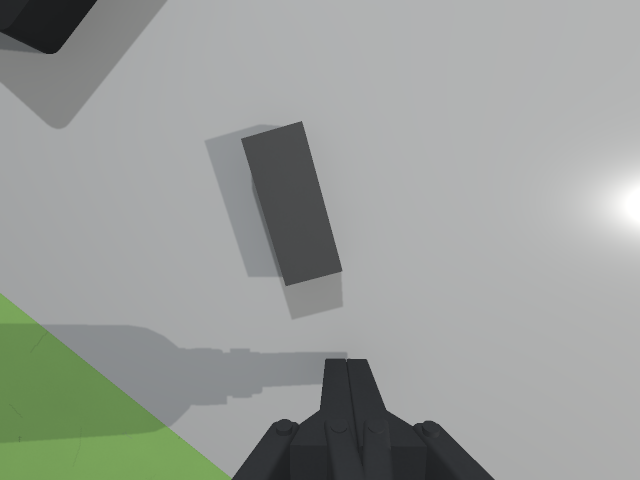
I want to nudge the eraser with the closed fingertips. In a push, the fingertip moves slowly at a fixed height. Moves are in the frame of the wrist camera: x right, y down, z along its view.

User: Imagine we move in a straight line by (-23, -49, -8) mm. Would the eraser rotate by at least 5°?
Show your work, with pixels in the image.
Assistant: The push goes from (345, 374) to (286, 253).
In the image, it goes mostly up.
The center of mass is at (294, 206).
The push's line passes left of the center of mass.
Pushing up, left of the center of mass, turns it clockwise.
Answer: Yes.

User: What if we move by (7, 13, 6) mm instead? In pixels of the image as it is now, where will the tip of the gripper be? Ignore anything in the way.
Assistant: (362, 399)

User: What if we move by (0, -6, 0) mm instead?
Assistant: (345, 359)
